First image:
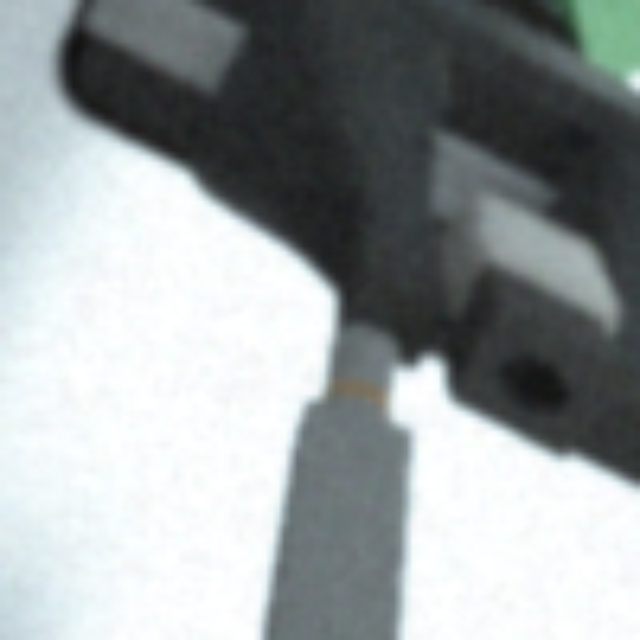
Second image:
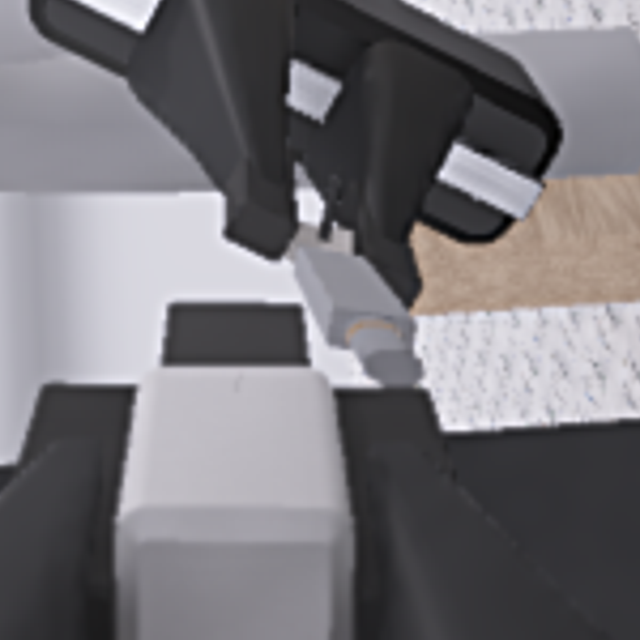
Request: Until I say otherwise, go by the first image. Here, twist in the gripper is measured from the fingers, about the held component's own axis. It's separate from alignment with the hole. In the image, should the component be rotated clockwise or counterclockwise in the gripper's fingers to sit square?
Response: counterclockwise
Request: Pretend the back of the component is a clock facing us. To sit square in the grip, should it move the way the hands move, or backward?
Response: It should move backward, 15.4°.
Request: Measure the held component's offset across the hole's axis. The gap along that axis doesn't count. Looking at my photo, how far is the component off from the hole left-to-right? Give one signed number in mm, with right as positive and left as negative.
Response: -14.3 mm
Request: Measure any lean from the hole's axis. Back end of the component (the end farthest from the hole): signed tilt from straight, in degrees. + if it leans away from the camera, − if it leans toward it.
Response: 10.6°
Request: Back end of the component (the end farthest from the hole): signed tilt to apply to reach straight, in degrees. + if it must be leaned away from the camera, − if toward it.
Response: -10.6°
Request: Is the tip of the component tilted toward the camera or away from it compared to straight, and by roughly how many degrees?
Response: Toward the camera, 10.6°
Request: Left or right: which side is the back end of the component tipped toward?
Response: Left
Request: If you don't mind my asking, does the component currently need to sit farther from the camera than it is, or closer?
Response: farther
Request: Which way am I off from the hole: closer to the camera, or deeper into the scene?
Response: Closer to the camera.
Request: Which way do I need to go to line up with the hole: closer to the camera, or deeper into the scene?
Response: Deeper into the scene.
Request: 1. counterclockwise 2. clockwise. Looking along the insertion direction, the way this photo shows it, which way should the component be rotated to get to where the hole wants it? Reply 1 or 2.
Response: 2
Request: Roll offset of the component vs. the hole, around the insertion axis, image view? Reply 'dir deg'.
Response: ccw 11.1
